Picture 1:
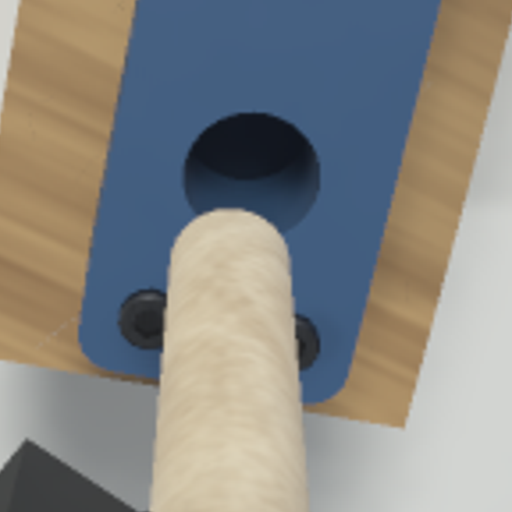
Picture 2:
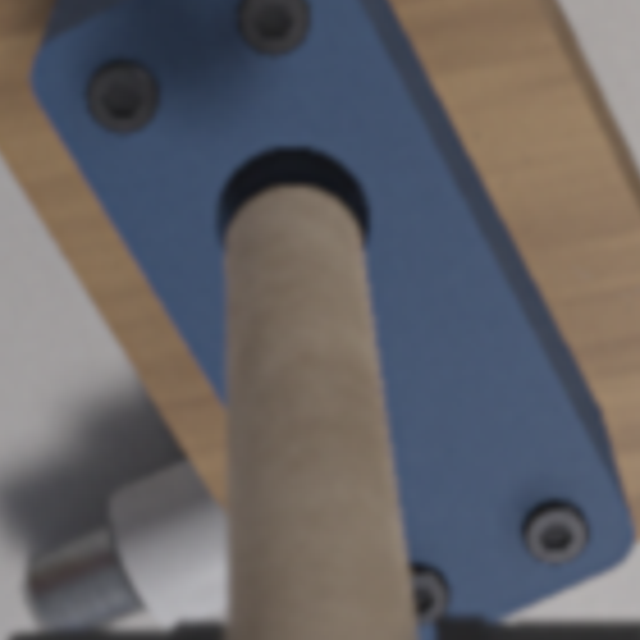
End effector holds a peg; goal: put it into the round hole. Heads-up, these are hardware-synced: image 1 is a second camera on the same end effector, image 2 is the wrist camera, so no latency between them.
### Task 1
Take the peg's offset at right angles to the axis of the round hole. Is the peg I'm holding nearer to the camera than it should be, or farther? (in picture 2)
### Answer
It's nearer than it should be.
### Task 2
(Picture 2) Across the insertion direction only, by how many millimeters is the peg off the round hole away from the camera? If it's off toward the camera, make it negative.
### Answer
-2.9 mm
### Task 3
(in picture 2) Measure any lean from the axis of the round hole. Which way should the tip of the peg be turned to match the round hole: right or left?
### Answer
Right
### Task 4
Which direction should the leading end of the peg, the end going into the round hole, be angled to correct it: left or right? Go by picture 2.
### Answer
right
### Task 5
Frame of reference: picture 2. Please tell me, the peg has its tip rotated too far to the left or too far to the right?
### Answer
Too far to the left.
